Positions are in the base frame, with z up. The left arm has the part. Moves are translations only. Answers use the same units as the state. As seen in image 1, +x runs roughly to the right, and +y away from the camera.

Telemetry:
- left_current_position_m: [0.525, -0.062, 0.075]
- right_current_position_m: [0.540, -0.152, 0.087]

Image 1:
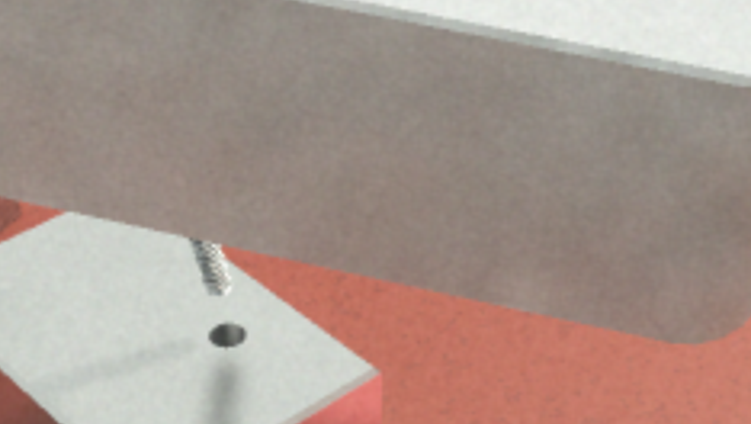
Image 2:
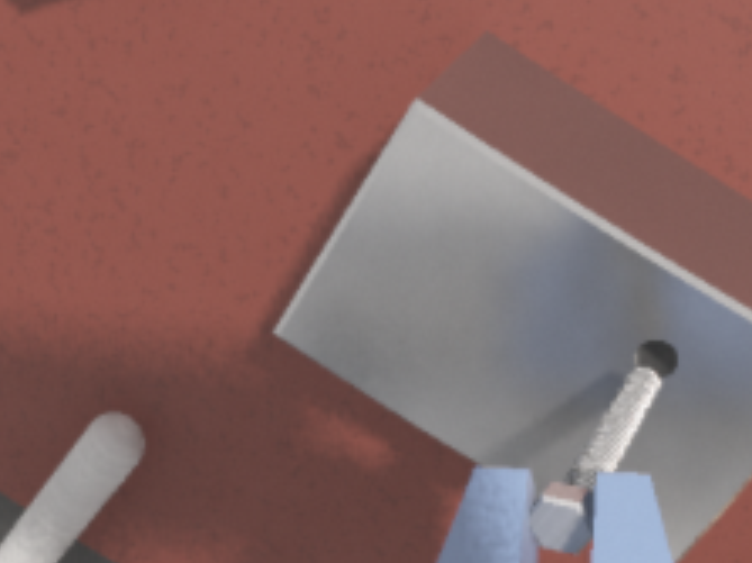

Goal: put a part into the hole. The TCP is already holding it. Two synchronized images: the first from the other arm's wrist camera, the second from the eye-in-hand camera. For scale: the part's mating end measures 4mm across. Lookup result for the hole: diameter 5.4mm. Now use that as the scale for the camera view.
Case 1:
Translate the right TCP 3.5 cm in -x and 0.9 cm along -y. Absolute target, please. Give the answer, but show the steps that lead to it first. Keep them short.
Now at [0.540, -0.152, 0.087]
Move by [-0.035, -0.009, 0.000]
x: 0.540 - 0.035 = 0.505
y: -0.152 - 0.009 = -0.161
z: 0.087 + 0.000 = 0.087
Answer: [0.505, -0.161, 0.087]
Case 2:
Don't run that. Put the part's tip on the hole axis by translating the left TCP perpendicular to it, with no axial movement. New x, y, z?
[0.526, -0.063, 0.075]
